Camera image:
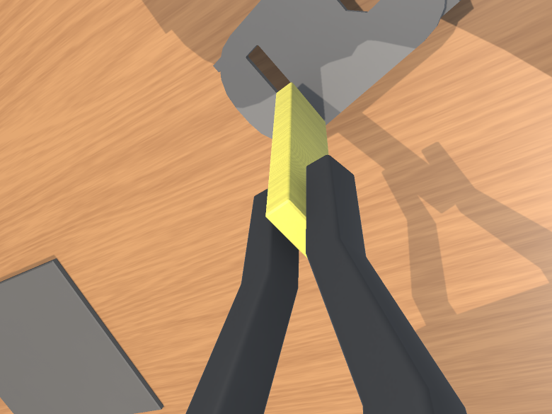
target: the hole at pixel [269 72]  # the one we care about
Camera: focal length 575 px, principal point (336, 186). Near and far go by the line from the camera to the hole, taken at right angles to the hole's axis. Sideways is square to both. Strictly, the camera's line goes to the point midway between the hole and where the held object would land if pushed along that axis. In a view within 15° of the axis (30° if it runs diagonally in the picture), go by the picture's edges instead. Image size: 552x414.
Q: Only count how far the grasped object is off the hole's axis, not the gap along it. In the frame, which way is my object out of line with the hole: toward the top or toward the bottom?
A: bottom
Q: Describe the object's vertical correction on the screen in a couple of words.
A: Move it up
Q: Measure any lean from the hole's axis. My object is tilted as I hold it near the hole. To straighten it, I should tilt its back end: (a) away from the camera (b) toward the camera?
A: a
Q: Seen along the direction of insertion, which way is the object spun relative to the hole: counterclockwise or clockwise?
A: It's spun clockwise.
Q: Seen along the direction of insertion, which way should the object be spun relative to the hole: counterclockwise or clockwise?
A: It should be spun counterclockwise.
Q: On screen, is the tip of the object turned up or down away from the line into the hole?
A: up
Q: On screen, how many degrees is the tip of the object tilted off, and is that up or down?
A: 16°, up
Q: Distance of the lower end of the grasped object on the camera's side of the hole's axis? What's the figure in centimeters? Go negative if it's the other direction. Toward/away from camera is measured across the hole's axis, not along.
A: 0.5
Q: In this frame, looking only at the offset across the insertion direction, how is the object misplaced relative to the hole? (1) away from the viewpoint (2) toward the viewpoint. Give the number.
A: 2
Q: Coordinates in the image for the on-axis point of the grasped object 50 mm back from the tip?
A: (302, 184)
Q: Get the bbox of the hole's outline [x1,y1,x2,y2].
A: [245, 44, 294, 99]
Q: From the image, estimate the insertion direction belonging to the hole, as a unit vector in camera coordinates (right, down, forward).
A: [0.36, -0.44, 0.82]
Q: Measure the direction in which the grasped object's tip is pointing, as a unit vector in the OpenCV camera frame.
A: [-0.06, -0.51, 0.86]
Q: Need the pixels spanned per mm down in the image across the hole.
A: 3.0
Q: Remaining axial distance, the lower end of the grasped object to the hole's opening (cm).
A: 0.4 cm
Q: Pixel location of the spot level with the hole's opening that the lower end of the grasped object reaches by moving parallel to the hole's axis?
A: (306, 103)
